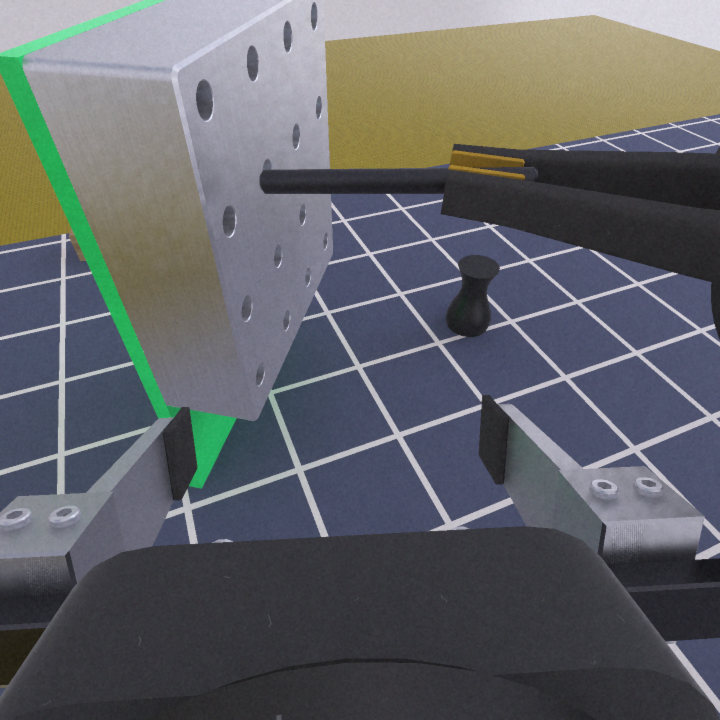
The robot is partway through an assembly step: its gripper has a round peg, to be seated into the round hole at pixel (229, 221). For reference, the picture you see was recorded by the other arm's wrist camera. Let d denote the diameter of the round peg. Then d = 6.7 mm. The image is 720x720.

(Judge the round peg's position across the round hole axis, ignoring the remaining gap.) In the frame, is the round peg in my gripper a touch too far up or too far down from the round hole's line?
up
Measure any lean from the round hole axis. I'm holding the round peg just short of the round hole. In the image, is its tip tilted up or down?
Down
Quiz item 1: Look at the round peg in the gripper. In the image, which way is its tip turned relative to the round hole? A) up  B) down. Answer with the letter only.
B
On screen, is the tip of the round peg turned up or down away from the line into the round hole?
down
